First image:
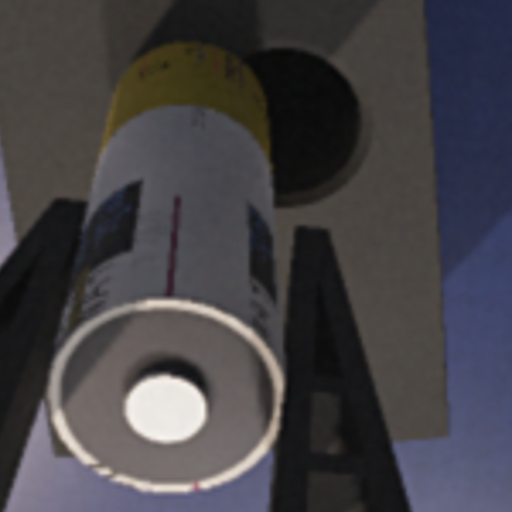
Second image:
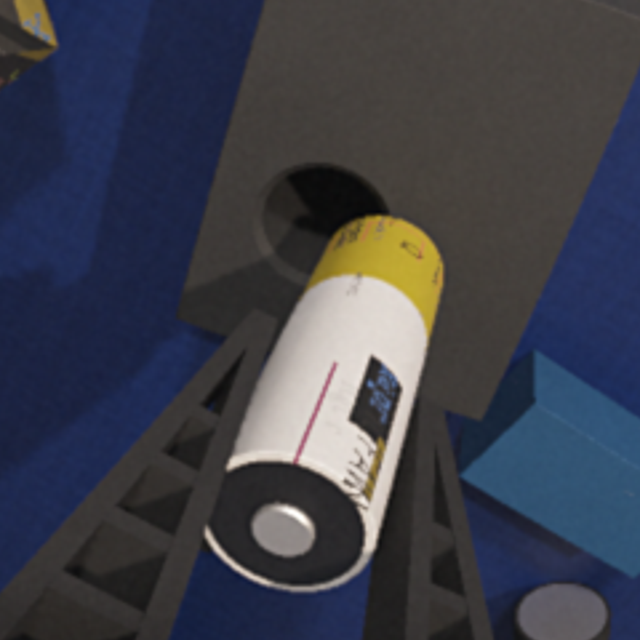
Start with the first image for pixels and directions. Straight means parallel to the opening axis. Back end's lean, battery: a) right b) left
a
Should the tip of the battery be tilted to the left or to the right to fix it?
The tip should be tilted to the right.
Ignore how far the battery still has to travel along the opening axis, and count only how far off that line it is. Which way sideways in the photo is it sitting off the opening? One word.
left
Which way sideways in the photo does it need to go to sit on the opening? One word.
right
